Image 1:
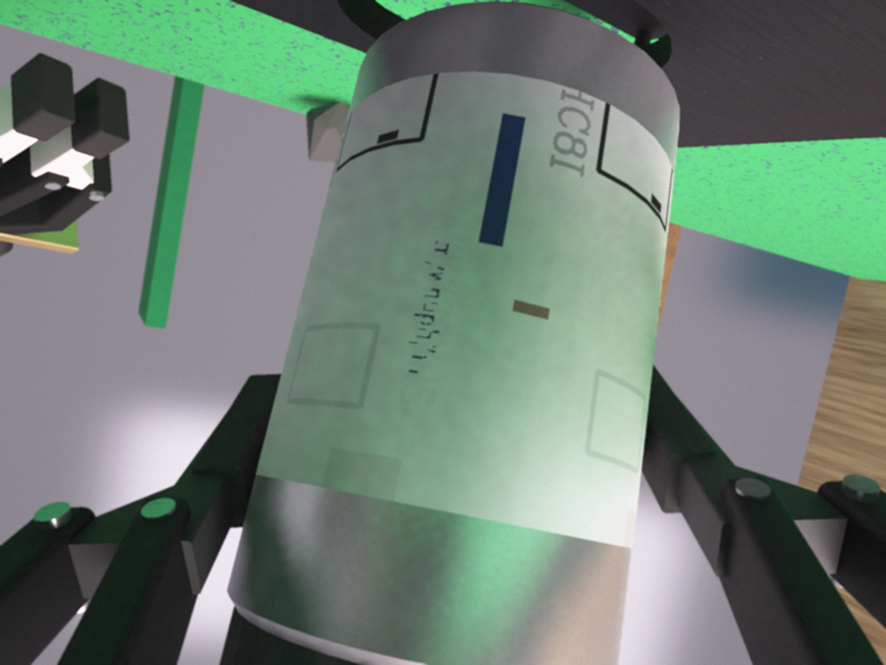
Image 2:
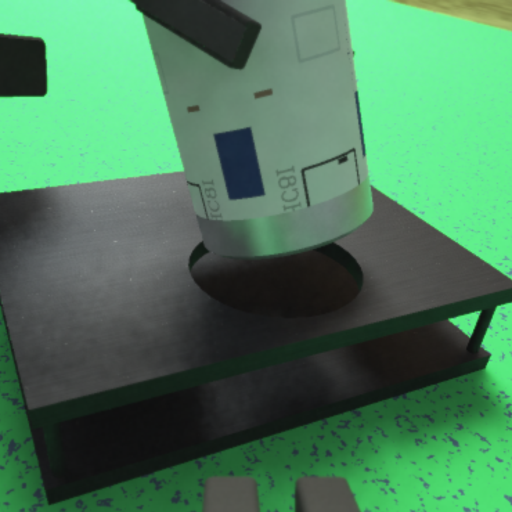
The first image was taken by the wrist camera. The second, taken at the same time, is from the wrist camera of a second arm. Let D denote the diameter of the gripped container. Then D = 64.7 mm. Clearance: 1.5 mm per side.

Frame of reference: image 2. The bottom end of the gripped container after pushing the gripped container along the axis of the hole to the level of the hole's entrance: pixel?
(282, 259)
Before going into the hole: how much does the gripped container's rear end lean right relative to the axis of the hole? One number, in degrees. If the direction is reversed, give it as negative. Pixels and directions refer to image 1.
+1
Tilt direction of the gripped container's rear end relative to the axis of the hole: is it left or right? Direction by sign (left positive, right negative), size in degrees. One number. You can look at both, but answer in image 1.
-1
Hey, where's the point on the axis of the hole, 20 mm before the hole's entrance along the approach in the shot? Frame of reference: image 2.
(281, 219)
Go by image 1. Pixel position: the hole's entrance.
(500, 34)
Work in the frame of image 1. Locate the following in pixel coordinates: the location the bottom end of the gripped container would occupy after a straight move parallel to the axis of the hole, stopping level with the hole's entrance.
(529, 40)
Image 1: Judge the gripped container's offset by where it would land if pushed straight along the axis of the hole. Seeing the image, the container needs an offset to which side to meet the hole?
The left
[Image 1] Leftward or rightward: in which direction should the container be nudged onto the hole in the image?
Leftward
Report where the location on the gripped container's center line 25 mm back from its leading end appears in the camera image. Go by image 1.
(494, 222)
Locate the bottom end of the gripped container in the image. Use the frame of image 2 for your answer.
(287, 227)
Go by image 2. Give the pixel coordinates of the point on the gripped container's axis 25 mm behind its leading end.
(274, 162)
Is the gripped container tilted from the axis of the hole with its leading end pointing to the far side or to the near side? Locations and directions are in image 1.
Far side
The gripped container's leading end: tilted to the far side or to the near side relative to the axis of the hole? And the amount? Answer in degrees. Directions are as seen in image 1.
20° to the far side
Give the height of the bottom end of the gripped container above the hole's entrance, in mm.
14.4
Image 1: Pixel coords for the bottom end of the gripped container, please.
(514, 111)
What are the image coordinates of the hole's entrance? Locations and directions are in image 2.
(275, 266)
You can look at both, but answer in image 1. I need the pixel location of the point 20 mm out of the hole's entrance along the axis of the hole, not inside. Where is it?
(480, 133)
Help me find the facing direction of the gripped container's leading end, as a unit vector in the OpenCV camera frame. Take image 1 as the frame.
[0.19, -0.95, 0.25]
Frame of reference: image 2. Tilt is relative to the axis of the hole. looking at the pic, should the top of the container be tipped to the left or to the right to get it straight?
right
